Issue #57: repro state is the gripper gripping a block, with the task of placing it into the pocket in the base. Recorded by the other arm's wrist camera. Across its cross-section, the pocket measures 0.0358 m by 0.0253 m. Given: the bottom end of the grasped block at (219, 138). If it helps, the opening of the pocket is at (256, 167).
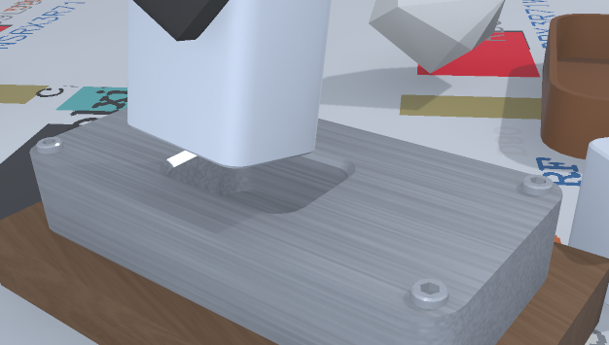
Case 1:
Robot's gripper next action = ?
Tilt the block's rear end 8° to the left and 7° nearer to the camera, pivoting on its leading end. Roll it 5° anticlockwise, as seen from its rear end. Move the block 7.1 mm to the right and 9.0 mm further from the camera. Then guide it straight in.
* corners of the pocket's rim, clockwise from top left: (157, 168), (235, 130), (356, 166), (283, 214)
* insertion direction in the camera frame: [0.03, 0.85, 0.53]
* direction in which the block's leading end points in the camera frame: [-0.10, 0.91, 0.40]
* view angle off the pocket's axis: 64°
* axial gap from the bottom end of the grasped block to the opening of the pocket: 11.5 mm
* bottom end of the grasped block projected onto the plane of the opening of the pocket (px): (224, 188)
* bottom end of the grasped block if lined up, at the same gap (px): (252, 118)
